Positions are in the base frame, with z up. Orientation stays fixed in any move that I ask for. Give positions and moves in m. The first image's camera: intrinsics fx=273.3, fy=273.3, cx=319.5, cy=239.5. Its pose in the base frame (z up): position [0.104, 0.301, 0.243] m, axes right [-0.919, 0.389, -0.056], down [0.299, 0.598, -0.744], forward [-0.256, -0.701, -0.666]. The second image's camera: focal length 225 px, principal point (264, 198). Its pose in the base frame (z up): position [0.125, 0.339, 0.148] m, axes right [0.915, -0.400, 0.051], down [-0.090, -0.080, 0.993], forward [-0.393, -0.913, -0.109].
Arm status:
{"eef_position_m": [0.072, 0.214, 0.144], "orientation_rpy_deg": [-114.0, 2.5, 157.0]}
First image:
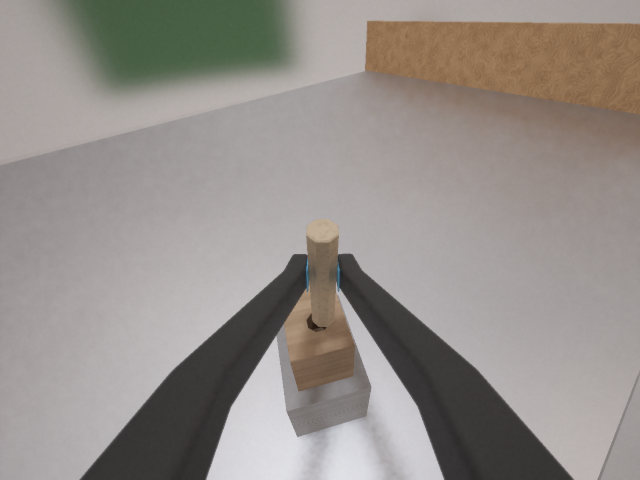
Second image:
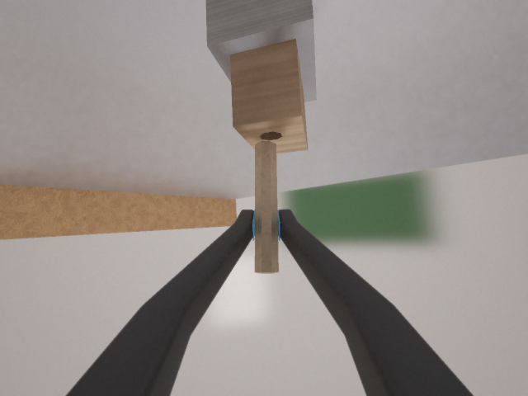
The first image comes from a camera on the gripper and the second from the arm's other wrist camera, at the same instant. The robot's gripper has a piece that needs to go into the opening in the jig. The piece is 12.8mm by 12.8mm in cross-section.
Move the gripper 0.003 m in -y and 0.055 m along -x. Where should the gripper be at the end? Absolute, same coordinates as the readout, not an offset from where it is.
[0.017, 0.211, 0.144]
